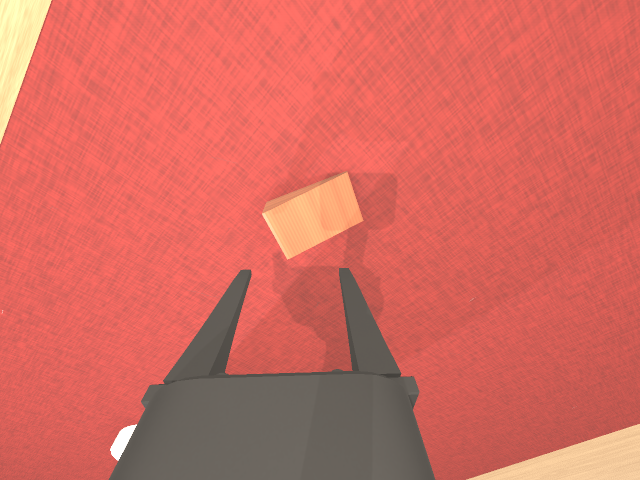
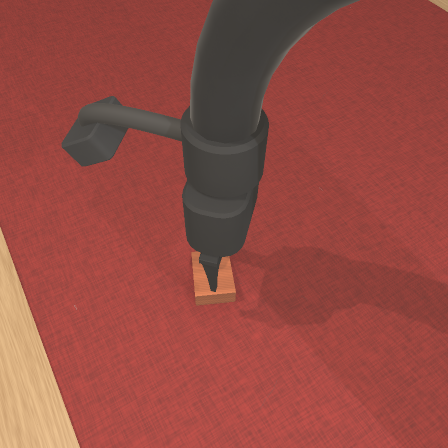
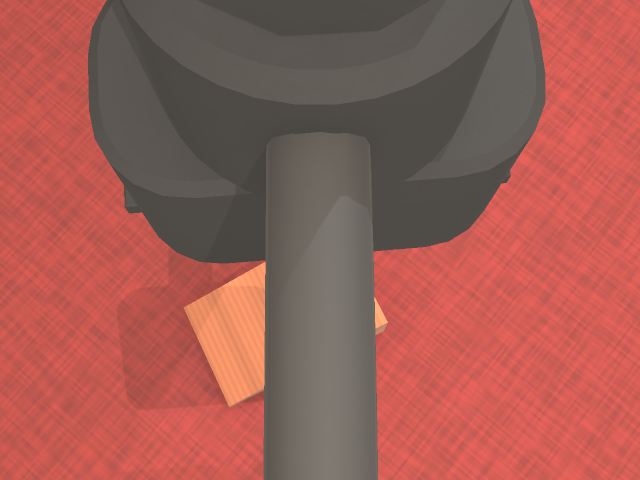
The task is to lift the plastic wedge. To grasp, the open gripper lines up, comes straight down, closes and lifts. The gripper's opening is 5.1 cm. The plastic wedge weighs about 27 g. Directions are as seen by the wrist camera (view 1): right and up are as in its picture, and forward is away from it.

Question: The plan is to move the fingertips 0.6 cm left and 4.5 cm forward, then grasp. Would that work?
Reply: No.

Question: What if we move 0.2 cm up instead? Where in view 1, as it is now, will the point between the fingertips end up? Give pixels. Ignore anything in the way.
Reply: (295, 266)

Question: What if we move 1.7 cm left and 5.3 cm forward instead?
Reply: (280, 262)

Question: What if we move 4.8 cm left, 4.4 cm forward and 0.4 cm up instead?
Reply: (237, 258)

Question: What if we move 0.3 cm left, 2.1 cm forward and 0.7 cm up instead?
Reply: (293, 256)
